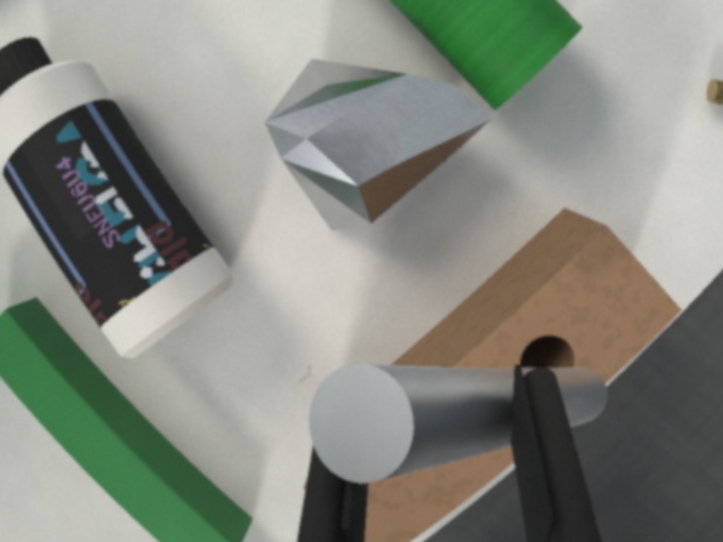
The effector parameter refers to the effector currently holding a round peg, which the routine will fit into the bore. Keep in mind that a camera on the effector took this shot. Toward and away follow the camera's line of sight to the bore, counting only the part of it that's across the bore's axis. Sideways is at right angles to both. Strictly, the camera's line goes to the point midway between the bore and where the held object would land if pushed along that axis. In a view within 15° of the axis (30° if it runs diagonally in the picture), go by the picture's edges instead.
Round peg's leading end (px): [579, 395]
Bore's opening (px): [547, 361]
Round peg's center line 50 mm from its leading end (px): [453, 413]
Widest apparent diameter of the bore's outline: 56 px
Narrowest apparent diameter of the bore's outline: 51 px
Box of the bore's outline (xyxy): [519, 335, 574, 387]
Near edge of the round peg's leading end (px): [568, 370]
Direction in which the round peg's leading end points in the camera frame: [0.46, 0.34, 0.82]
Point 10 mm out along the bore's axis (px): [557, 379]
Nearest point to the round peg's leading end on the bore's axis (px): [562, 386]
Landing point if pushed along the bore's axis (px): [563, 369]
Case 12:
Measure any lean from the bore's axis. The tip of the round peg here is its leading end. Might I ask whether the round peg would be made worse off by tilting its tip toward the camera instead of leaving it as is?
No
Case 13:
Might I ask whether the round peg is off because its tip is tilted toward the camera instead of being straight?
No
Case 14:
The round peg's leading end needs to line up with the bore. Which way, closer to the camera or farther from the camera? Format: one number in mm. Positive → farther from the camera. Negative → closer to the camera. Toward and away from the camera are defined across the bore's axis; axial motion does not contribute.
-3.1
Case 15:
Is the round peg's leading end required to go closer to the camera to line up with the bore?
Yes
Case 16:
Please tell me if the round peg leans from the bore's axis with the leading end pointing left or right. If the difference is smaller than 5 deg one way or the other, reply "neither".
Right
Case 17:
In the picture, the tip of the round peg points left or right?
right
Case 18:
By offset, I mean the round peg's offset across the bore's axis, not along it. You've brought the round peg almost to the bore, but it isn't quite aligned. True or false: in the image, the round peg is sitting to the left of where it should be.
False
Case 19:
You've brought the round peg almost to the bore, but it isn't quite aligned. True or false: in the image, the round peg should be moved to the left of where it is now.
True
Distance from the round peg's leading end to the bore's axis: 3.5 mm
